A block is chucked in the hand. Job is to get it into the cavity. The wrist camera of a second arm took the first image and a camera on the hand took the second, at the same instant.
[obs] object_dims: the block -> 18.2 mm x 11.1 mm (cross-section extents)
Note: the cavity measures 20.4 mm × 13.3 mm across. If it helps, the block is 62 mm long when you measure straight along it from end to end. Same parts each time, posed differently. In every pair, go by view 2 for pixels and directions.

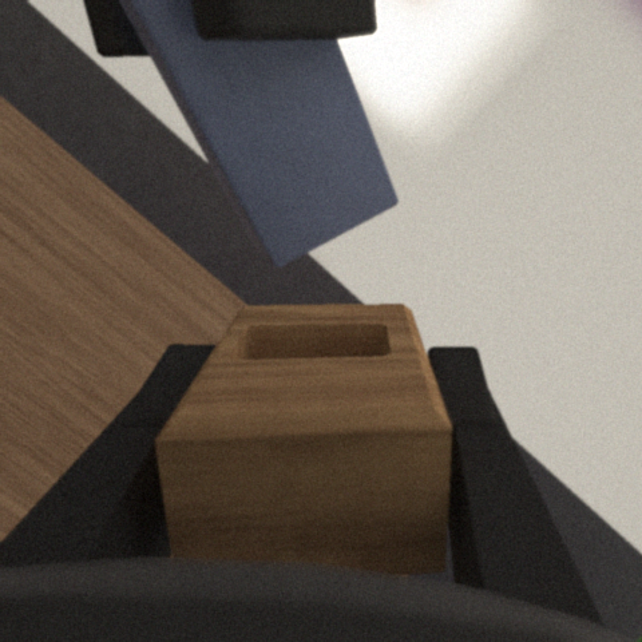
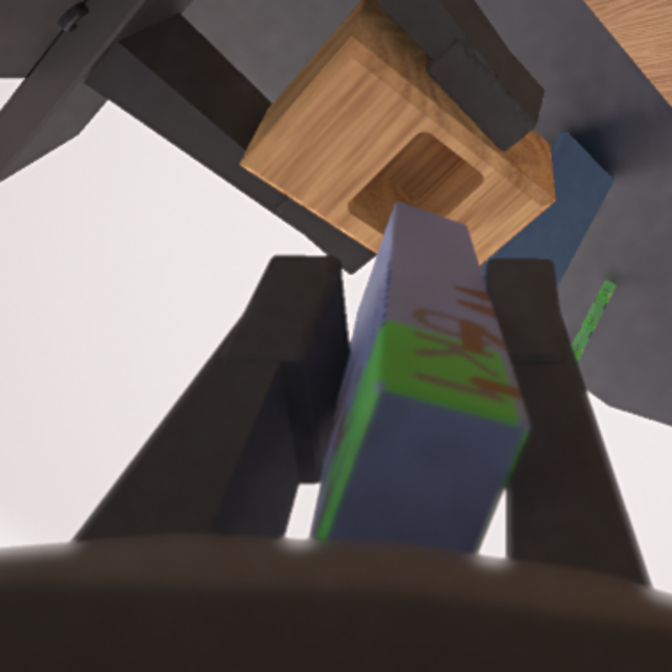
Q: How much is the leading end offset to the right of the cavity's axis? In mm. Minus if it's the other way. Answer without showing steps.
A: +1.3

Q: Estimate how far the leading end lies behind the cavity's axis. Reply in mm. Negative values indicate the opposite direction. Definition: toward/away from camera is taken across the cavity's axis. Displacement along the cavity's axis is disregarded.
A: +3.2

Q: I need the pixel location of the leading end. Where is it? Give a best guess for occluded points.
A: (412,269)

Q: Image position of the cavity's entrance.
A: (415,193)

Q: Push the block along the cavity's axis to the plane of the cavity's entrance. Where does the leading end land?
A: (420,210)

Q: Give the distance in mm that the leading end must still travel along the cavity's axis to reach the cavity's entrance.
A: 14.9 mm

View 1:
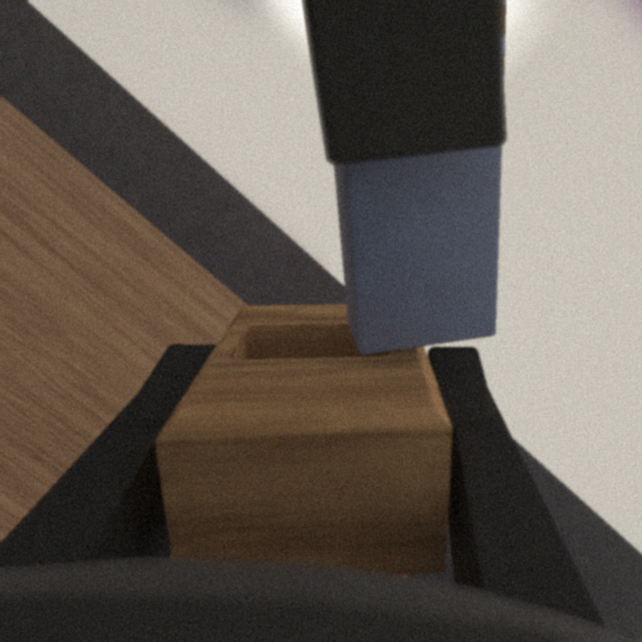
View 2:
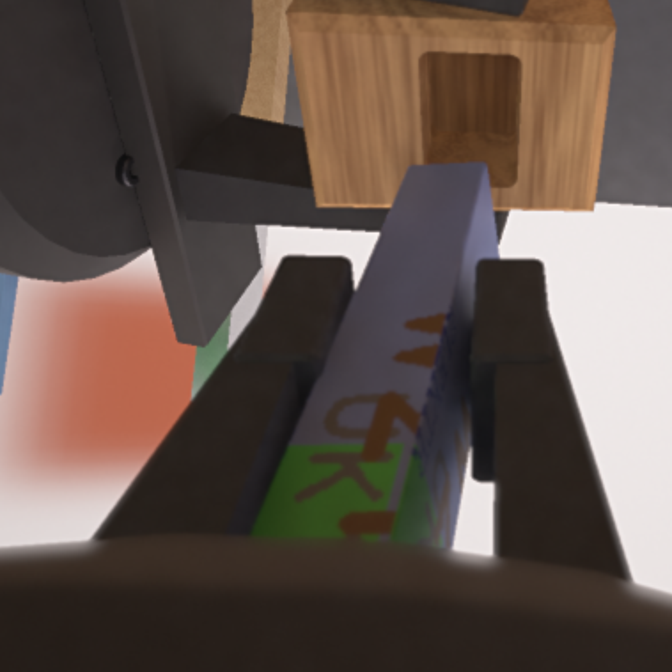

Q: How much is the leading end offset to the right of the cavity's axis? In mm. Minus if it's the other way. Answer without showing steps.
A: -1.0

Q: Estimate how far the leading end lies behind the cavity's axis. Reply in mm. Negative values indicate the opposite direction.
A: +14.4

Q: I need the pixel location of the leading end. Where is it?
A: (456,218)

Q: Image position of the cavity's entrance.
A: (470,124)

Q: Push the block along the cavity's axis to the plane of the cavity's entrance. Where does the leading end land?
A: (457,210)

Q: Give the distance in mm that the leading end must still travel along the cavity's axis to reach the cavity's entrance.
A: 2.0 mm

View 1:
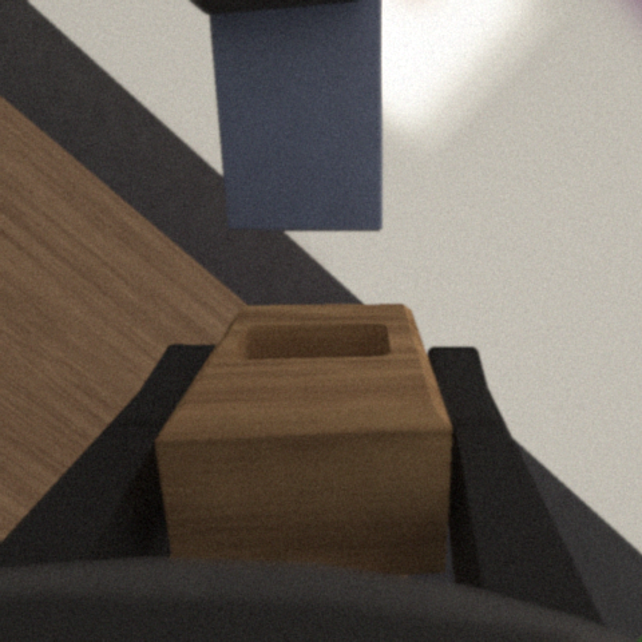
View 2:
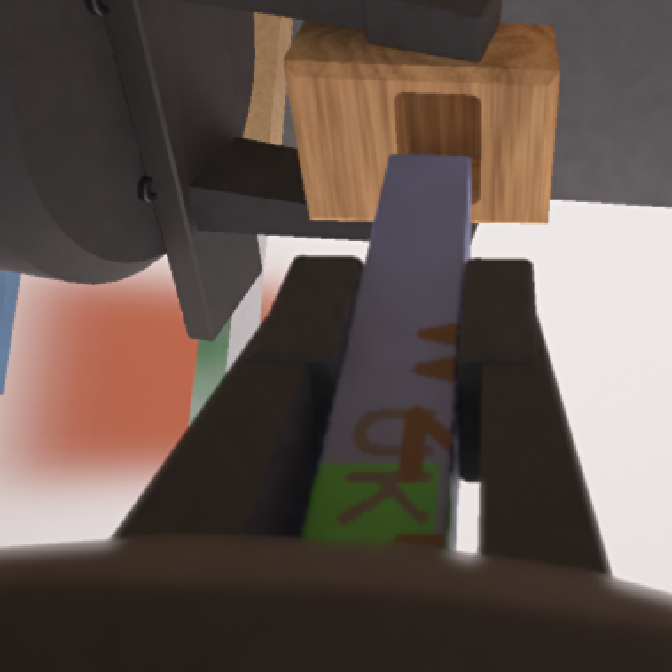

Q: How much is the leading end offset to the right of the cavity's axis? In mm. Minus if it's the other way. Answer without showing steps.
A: 0.0

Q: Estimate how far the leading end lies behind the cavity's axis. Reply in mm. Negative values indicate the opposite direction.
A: 0.0

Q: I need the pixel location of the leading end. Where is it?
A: (432,208)

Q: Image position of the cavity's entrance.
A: (439,151)

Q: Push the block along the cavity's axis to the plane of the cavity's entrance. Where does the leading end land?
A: (439,151)

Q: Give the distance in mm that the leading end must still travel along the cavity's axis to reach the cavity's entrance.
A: 15.8 mm

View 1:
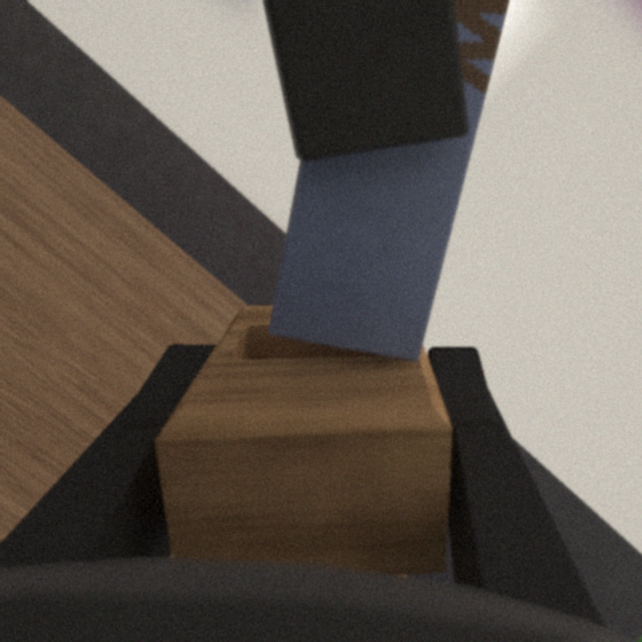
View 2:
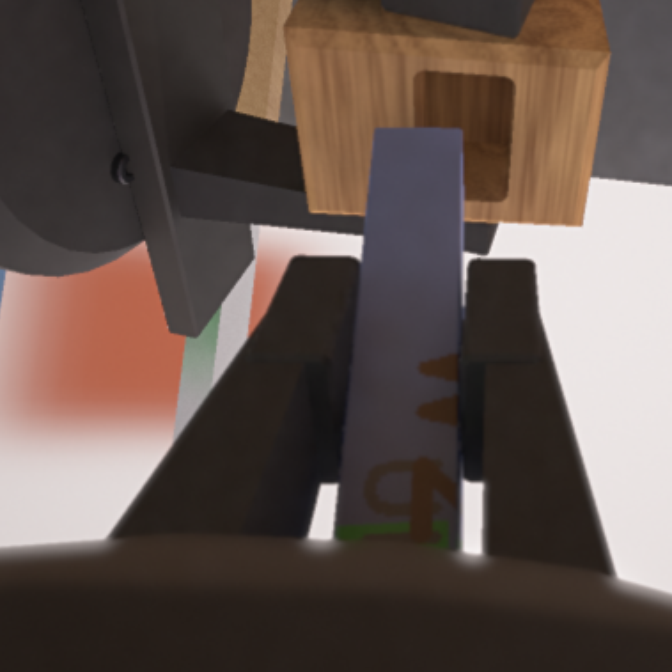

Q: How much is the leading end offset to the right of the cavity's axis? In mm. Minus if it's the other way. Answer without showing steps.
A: -4.9

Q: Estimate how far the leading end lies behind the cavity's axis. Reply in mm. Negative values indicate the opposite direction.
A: +4.7

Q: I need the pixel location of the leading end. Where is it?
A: (422,173)

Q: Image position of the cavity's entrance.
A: (463,141)

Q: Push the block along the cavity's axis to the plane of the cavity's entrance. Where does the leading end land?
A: (424,163)

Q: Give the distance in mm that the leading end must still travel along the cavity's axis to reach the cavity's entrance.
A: 2.4 mm

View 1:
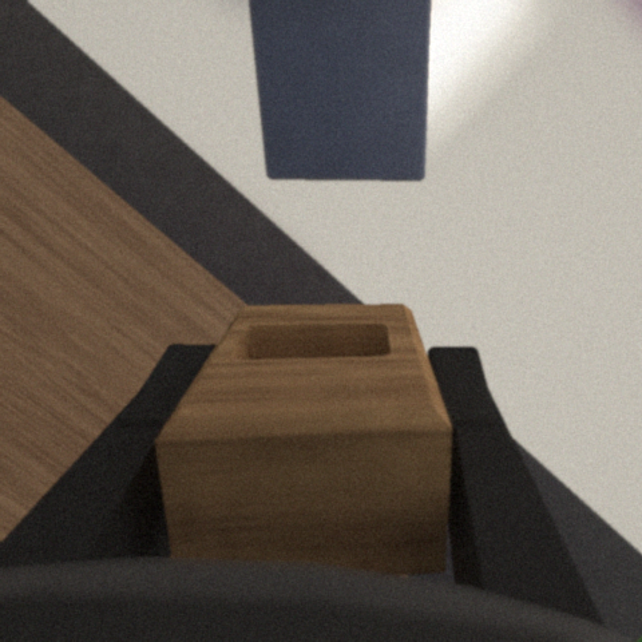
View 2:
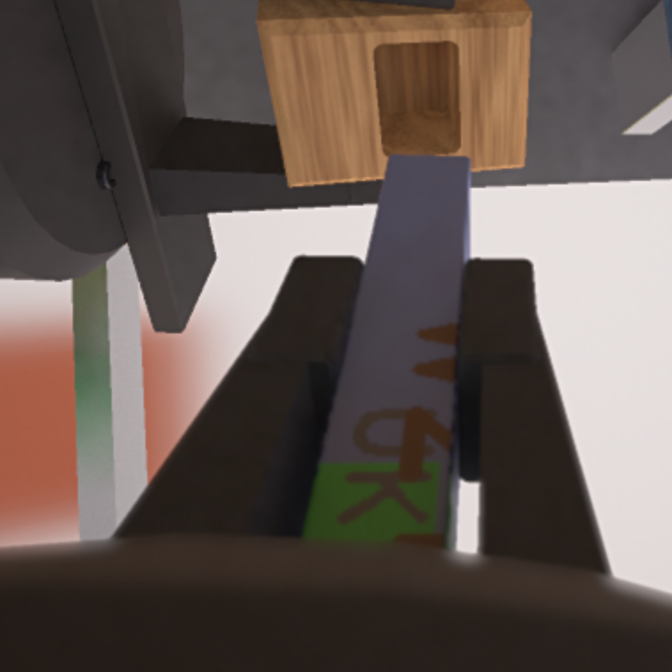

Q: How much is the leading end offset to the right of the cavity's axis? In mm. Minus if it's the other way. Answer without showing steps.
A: -1.7

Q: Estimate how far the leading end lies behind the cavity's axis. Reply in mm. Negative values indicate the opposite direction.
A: +4.8

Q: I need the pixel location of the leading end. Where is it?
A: (432,208)

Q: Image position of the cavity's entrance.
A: (419,102)

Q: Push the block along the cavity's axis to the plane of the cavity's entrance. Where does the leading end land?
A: (415,129)

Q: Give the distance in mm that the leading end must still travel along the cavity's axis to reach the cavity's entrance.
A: 22.8 mm
